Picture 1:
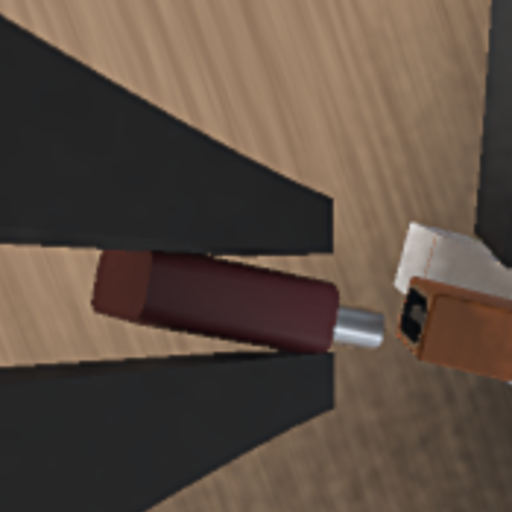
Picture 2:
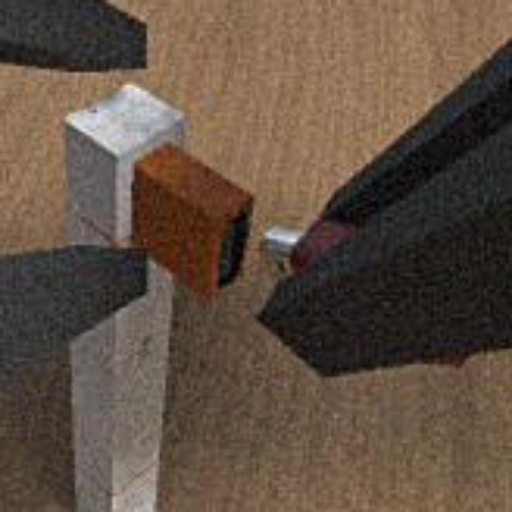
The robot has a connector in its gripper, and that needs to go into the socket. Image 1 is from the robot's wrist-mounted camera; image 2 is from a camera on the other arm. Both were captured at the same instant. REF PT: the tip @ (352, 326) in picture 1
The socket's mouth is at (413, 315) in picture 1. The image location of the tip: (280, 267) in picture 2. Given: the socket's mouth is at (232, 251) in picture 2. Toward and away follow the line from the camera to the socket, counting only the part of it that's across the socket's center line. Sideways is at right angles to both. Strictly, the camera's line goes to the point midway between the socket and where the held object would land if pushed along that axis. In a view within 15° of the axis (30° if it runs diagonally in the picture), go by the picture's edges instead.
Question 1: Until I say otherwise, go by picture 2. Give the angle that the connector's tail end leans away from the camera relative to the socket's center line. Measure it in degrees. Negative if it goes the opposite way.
-21
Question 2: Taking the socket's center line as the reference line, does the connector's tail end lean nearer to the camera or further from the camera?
nearer
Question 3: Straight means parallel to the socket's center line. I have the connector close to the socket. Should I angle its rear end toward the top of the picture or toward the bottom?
Bottom
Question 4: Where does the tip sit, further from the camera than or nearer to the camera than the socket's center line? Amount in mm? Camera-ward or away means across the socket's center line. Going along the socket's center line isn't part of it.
2.7 mm further
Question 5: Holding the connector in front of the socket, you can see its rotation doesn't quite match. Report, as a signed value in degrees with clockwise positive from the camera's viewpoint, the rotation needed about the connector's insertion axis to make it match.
+11 degrees
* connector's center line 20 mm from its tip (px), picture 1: (210, 299)
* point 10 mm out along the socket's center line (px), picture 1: (334, 295)
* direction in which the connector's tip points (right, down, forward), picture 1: [0.85, 0.18, 0.50]
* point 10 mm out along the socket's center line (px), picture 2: (283, 287)
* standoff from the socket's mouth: 6.8 mm
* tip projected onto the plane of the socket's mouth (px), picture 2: (246, 244)
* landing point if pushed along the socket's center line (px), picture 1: (405, 339)
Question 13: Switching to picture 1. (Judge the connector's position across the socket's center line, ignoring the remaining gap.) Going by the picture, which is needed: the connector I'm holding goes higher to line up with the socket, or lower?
higher
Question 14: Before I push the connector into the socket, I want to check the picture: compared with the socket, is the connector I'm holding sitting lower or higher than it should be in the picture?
lower
